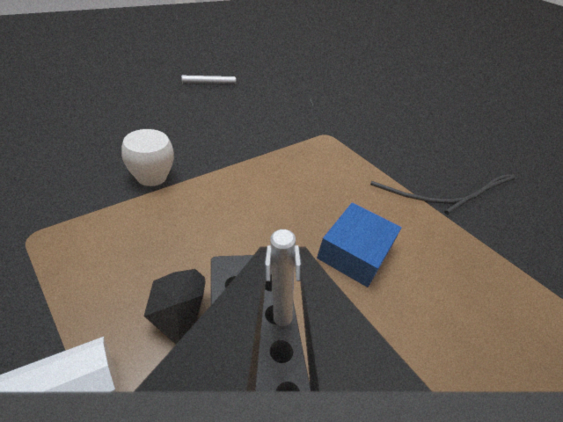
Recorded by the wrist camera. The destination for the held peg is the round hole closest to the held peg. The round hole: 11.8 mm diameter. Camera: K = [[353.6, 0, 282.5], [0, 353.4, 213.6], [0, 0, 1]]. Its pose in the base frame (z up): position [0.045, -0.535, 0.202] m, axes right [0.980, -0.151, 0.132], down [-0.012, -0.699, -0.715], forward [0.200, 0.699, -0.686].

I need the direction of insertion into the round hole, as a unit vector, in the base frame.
[0.00, 0.00, -1.00]

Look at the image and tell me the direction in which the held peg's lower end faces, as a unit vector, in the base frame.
[0.14, 0.02, -0.99]

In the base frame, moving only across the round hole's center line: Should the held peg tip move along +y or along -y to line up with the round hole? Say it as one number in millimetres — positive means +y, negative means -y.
2.9

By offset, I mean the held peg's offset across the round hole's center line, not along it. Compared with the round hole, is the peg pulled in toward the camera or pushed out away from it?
Pulled in

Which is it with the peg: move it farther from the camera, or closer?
Move it farther from the camera, 1.5 mm.

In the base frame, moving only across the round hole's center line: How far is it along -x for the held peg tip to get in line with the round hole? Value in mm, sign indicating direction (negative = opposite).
3.4

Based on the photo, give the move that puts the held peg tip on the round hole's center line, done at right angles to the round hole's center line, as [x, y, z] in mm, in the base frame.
[-3.4, 2.9, 0.0]

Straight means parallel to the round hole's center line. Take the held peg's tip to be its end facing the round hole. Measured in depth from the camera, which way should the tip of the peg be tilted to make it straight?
Toward the camera

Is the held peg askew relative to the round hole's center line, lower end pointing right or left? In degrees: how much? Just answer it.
Right, 7°

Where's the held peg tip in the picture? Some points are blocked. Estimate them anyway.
(282, 318)

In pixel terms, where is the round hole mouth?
(275, 314)

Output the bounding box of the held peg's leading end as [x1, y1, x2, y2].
[275, 311, 290, 325]

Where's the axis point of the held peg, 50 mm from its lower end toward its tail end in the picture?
(282, 262)

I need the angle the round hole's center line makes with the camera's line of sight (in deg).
31°

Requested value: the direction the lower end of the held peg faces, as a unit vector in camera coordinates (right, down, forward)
[0.00, 0.69, 0.72]

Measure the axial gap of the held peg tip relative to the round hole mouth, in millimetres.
0.7 mm

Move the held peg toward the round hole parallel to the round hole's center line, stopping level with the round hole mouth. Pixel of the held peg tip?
(282, 319)
